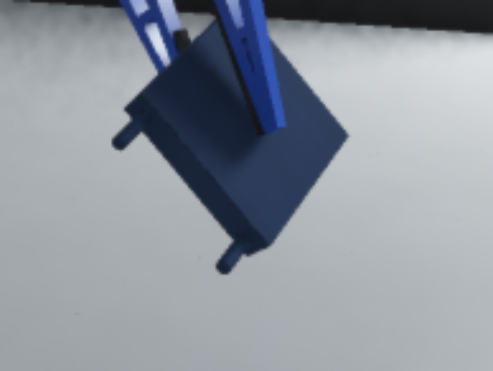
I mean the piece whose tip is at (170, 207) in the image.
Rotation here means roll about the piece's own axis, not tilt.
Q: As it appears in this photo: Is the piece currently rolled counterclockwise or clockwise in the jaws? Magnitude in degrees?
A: counterclockwise, 8.6°

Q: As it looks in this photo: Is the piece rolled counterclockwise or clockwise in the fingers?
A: counterclockwise

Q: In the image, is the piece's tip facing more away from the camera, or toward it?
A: toward

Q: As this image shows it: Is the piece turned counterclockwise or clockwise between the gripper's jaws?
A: counterclockwise

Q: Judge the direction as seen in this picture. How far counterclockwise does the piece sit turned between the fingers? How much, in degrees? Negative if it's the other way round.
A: 8.6
